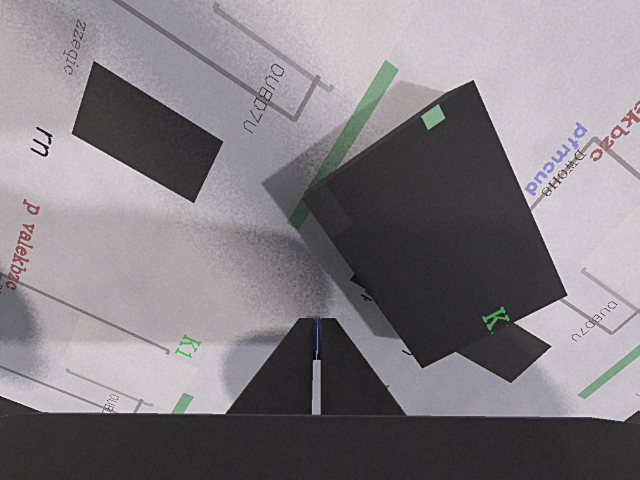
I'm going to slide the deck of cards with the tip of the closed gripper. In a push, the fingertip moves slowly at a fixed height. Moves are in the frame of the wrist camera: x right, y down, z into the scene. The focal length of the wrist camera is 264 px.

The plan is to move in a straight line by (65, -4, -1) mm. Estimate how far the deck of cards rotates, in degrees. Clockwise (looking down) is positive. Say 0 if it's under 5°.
-37
